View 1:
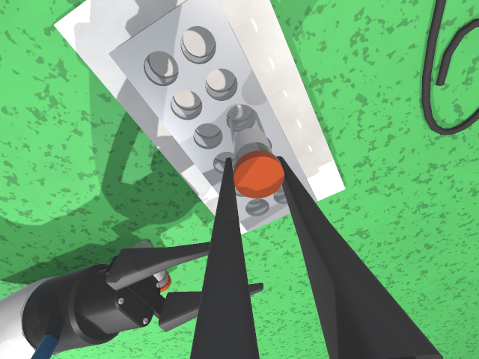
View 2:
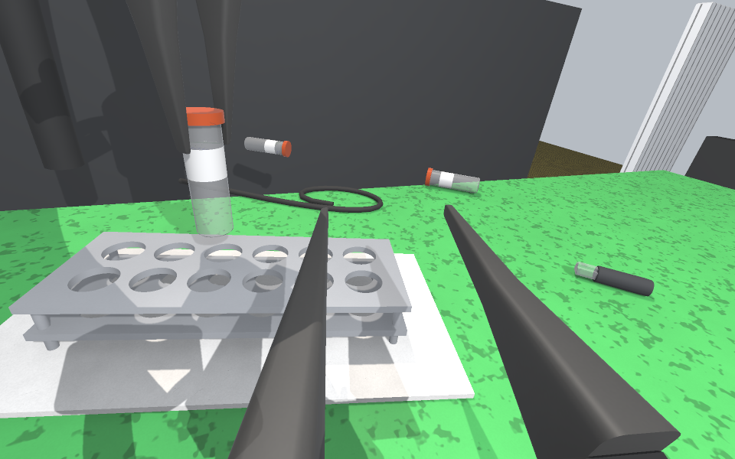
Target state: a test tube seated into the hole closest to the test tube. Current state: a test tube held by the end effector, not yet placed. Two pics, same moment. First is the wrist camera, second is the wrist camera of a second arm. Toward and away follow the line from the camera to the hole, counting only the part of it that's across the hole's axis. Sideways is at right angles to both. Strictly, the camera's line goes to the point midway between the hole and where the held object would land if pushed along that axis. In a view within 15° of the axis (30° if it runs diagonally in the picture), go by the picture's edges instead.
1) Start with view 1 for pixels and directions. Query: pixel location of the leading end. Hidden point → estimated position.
[244, 120]
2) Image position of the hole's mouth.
[241, 118]
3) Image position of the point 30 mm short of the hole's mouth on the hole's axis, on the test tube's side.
[245, 137]
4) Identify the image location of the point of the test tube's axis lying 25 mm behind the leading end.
[248, 136]
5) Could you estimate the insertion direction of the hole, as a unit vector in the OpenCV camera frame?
[-0.08, -0.58, 0.81]
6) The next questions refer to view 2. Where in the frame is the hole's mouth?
[223, 252]
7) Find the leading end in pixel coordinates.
[215, 230]
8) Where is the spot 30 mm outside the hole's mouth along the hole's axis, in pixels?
[218, 209]
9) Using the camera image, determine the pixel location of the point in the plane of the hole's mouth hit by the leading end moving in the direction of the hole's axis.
[218, 249]
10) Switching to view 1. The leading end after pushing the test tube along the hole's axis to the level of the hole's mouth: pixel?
[242, 112]
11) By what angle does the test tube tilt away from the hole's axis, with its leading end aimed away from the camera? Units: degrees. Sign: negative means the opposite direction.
1
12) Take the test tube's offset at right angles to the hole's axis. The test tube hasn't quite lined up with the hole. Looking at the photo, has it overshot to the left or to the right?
It has overshot to the right.
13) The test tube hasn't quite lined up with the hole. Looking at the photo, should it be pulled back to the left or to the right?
It should be pulled back to the left.
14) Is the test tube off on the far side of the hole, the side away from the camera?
No
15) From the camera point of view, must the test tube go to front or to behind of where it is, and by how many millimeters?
To behind, 4.6 mm
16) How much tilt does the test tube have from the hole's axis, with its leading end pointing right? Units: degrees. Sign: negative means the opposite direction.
0
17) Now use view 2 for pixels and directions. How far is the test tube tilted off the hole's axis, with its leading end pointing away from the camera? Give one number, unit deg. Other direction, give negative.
-1
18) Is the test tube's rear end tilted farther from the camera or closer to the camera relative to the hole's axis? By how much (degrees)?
1° farther
